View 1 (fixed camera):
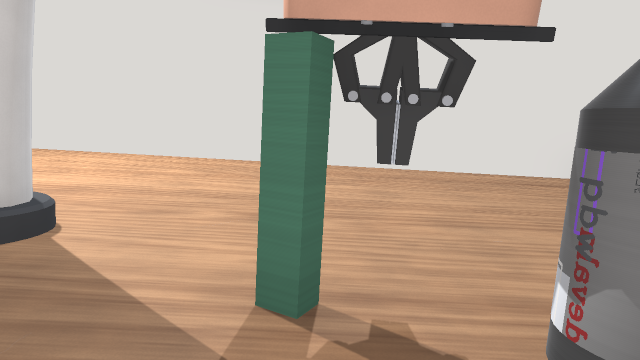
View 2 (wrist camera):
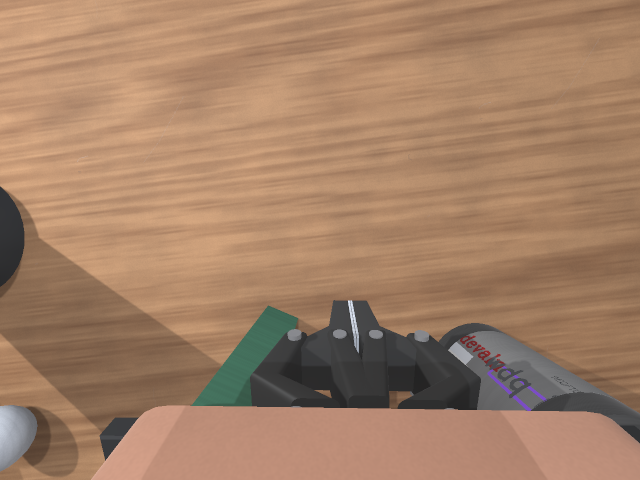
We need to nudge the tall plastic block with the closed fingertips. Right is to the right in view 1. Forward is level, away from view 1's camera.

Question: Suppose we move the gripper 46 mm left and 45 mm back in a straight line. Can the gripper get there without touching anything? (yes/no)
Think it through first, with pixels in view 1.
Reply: Path of the gripper's tip: (392, 160) to (294, 164)
Height above the table: 69 mm to 69 mm
After 4 mm, a finger hits the tall plastic block at (328, 53).
Answer: no
